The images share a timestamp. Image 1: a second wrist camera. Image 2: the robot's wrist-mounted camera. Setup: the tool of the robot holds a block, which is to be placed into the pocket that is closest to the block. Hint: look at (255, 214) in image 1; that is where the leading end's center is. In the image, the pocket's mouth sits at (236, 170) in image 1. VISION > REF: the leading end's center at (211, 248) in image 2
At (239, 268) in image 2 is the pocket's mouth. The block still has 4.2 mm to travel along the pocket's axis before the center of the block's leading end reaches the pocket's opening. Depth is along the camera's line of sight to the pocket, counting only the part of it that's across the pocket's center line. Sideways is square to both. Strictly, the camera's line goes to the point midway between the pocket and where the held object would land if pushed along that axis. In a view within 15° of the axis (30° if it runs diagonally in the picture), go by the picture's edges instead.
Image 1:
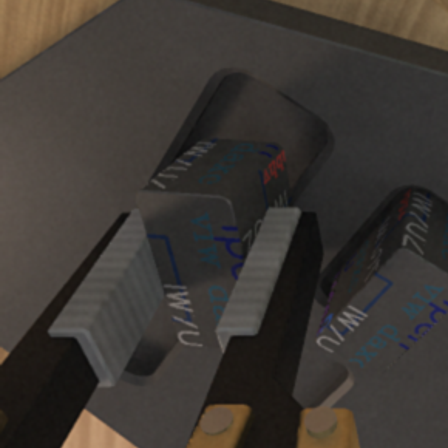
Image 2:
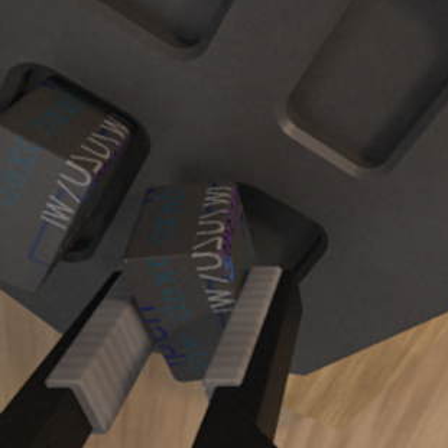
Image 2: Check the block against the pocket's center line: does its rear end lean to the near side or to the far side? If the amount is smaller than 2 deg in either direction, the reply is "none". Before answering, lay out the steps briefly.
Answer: Leading end at (211, 248)
20 mm back along its center line: (200, 305)
If it were straight, that would be at (188, 300)
The difference has a component of 1.2 px to the far side
At about 3.24 px/mm, that's 1.2 / 3.24 = 0.4 mm
Its rear end leans asin(0.4 / 20) = 1° that way, so its leading end points to the near side
Final answer: none
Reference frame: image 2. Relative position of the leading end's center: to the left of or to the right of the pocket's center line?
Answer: Left
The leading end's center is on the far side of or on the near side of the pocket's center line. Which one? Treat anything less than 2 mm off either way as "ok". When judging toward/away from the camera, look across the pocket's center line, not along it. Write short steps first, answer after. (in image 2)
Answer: Image 2: leading end at (211, 248), pocket at (239, 268)
Image 1: leading end at (255, 214), pocket at (236, 170)
Let g be the gap along the axis, d the offset away from image 2's camera, and s the offset to the right in image 2
s ≈ -8.0 mm
In image 2 it looks -2.6 mm out along the axis: 0.65 g + 0.76 d + 0.03 s = -2.6
In image 1 it looks 6.8 mm out along the axis: 0.61 g - 0.78 d + 0.12 s = 6.8
Solving: g = 4.2 mm, d = -6.7 mm
Final answer: Near side
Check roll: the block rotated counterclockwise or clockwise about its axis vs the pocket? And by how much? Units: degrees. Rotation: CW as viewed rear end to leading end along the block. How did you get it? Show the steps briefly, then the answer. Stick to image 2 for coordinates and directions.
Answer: Across its leading end, its midline runs from (170, 252) to (253, 244)
Matched to the pocket, that would run from (171, 231) to (249, 264)
So it's rolled about 39° counterclockwise
Final answer: 39 deg counterclockwise
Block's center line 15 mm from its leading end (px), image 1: (226, 248)
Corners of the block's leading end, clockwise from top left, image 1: (198, 136), (283, 142), (306, 284), (231, 277)
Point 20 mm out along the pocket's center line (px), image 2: (220, 319)
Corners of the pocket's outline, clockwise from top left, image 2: (233, 181), (328, 236), (245, 339), (156, 298)
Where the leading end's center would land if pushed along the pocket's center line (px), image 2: (216, 238)
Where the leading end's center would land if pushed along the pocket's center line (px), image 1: (260, 204)
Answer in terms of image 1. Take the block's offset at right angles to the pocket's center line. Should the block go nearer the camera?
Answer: Yes
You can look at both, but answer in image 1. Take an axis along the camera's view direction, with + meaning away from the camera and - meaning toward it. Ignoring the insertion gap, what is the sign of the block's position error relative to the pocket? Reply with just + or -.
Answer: +
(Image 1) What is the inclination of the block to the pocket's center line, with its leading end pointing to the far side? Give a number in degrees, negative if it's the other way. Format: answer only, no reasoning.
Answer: 0
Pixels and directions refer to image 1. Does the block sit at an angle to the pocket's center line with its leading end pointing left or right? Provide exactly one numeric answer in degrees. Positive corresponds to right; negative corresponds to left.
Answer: +8
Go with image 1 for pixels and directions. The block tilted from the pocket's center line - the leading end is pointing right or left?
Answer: Right
